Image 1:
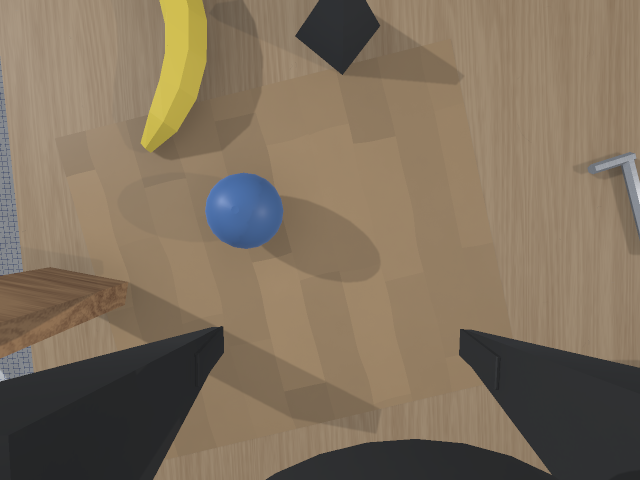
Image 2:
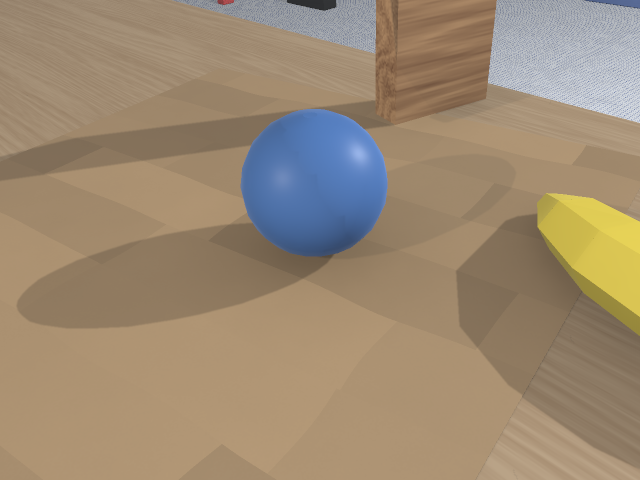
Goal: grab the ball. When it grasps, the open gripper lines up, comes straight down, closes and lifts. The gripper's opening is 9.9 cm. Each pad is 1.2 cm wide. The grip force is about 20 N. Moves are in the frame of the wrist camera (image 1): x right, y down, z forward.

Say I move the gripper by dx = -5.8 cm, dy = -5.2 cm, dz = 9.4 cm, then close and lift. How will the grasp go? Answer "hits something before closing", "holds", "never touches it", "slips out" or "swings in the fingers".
holds

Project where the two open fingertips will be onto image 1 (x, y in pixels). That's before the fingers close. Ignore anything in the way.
(185, 225) and (320, 227)

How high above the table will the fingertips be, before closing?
2.9 cm

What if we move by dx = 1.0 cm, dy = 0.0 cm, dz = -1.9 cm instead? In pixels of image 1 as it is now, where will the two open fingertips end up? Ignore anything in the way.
(233, 357) and (511, 360)

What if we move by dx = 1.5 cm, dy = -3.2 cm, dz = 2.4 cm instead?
(268, 259) and (466, 262)
